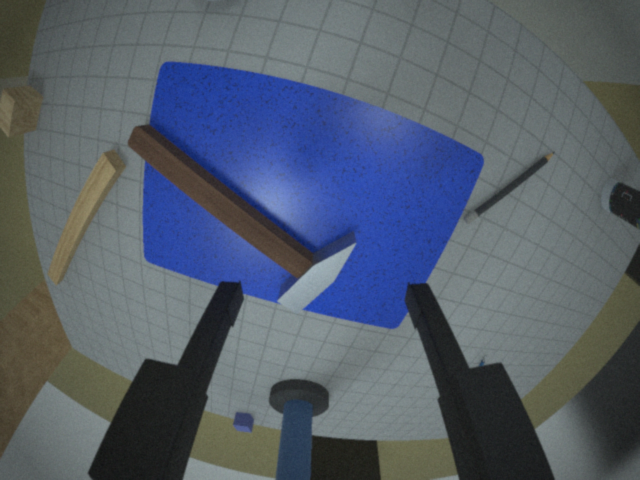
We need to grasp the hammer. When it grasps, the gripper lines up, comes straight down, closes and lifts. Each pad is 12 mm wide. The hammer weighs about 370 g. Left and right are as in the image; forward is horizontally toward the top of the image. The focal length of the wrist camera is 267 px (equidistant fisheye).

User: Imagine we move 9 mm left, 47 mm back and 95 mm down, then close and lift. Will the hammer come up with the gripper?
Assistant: Yes

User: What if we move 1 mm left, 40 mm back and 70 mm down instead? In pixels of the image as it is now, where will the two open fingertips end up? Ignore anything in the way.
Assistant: (270, 277) and (374, 278)

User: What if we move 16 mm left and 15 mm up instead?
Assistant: (204, 306) and (380, 311)
